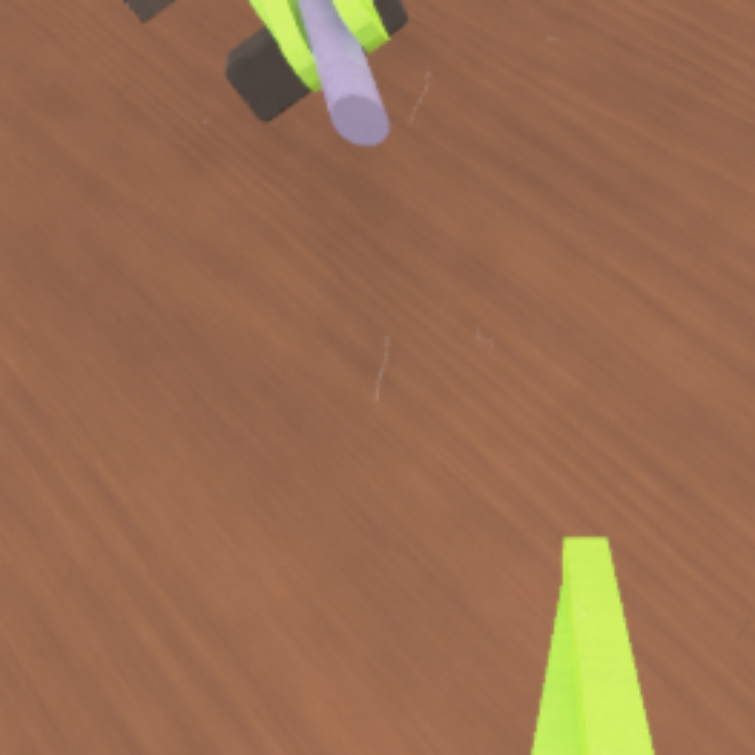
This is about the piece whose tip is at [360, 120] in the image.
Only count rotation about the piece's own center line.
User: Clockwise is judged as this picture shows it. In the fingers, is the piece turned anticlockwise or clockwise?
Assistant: Anticlockwise
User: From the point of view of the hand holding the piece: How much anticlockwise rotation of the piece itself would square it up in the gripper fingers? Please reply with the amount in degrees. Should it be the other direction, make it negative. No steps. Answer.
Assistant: +12.8
